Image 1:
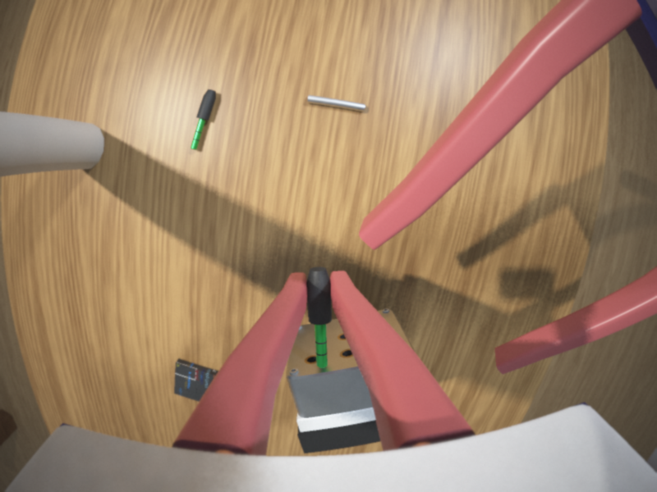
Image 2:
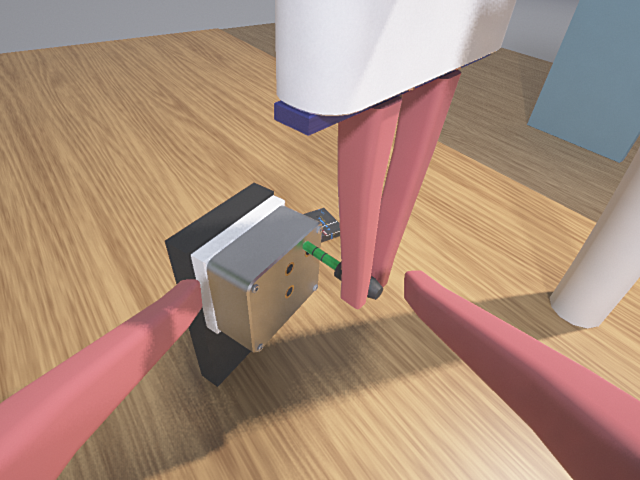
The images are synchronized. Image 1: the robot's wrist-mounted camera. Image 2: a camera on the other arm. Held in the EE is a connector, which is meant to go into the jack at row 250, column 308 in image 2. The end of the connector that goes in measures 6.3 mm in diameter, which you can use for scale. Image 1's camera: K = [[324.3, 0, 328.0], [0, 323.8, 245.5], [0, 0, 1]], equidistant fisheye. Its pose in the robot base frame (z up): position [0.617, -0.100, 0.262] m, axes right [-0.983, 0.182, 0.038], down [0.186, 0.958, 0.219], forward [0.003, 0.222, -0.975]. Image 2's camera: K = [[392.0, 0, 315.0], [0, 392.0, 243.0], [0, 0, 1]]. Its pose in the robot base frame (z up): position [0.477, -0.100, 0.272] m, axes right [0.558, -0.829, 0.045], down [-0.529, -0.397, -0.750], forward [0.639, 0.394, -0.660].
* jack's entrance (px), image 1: (312, 359)
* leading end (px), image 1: (322, 366)
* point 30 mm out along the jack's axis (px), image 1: (301, 315)
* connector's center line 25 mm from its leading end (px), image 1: (320, 328)
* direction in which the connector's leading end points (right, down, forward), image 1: [0.03, 0.98, 0.22]
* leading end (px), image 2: (304, 244)
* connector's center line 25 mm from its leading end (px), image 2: (334, 264)
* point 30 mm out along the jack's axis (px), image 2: (347, 269)
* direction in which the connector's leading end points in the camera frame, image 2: [-0.73, -0.48, 0.48]
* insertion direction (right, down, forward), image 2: [-0.83, -0.40, 0.39]
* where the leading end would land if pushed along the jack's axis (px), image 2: (304, 244)
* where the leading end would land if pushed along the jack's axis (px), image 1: (322, 366)
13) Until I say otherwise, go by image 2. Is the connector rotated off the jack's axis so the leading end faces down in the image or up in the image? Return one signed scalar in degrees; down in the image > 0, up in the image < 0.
-6.5
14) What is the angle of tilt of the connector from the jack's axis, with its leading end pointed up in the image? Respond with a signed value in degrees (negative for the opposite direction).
6.5
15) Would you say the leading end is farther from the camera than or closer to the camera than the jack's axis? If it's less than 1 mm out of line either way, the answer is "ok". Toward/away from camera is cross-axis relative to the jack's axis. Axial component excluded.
closer
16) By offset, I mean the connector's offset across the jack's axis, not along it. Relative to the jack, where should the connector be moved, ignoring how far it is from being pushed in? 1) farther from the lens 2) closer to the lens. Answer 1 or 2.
1
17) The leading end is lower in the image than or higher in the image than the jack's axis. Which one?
higher
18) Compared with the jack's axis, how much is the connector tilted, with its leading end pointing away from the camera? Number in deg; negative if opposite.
5.9
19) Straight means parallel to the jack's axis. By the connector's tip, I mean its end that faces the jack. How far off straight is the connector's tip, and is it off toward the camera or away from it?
5.9°, away from the camera
